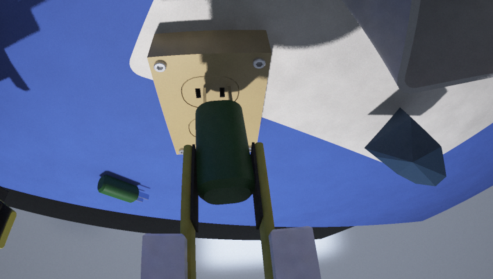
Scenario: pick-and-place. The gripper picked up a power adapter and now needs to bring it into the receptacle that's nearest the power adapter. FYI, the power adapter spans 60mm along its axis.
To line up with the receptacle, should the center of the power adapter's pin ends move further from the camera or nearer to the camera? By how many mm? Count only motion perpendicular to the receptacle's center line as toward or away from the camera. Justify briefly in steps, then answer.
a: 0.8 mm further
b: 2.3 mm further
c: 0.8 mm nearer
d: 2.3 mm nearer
Tip at x=216, y=90, receptacle at x=210, y=92
Gap along the axis ≈ 0.8 mm
Pushed straight in, it lands at x=216, y=89
Its miss has a component of 3.0 px nearer to the camera
Scale that way ≈ 1.31 px/mm
Offset = 3.0 / 1.31 = 2.3 mm
Answer: b
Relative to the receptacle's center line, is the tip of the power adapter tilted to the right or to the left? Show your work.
Tip at x=216, y=90
50 mm back along its center line: x=224, y=174
If it were straight, that would be at x=218, y=180
The difference has a component of 6.1 px to the right
At about 2.47 px/mm, that's 6.1 / 2.47 = 2.5 mm
Its tail end leans asin(2.5 / 50) = 3° that way, so its tip points to the left
Answer: Left
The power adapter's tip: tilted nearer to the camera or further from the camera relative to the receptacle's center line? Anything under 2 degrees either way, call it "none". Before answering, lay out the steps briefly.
If it were straight, the power adapter would be seen about 46° from end-on
It's seen about 41° from end-on
Its tail end leans 46 - 41 = 5° nearer to the camera, so its tip points further from the camera
Answer: Further
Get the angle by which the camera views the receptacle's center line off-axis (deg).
47 degrees
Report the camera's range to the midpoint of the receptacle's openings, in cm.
13.9 cm
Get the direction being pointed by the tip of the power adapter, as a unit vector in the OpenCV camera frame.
[-0.14, -0.78, 0.61]
